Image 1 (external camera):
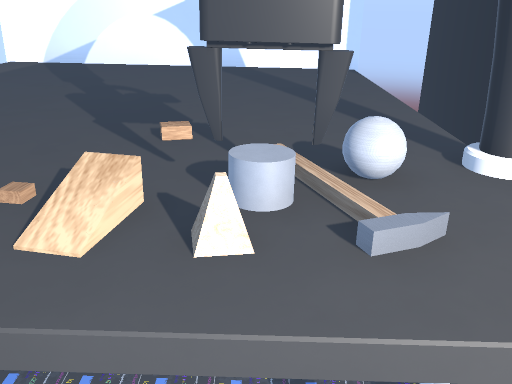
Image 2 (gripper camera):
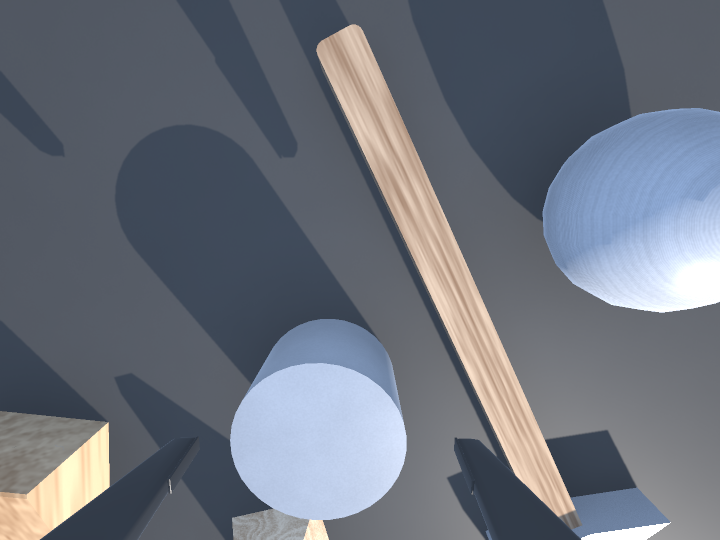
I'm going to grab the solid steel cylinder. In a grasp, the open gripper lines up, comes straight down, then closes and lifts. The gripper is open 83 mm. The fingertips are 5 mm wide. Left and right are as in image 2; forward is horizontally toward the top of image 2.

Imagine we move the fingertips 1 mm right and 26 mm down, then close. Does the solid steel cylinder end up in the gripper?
Yes.

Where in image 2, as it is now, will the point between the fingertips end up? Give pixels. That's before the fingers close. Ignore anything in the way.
(335, 401)

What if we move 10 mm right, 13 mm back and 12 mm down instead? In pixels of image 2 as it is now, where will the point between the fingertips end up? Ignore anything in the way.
(358, 453)

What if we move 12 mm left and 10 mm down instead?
(294, 424)

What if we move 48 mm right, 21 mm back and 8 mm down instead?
(464, 479)

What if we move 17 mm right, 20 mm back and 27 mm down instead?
(374, 442)

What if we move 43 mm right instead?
(458, 442)

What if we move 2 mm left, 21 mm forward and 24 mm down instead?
(326, 352)
